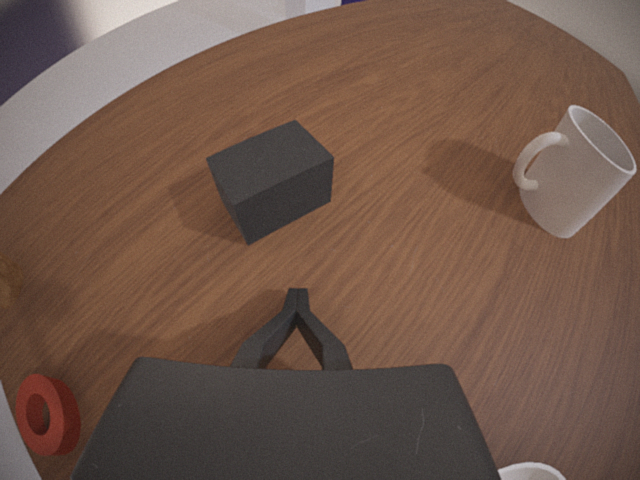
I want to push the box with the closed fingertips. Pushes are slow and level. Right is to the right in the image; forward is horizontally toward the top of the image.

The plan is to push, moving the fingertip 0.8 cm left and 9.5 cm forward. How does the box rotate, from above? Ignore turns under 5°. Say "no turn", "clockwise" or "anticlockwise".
anticlockwise

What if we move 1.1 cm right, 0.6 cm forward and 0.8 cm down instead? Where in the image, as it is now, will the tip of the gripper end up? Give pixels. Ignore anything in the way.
(316, 292)

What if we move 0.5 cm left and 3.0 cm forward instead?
(292, 254)
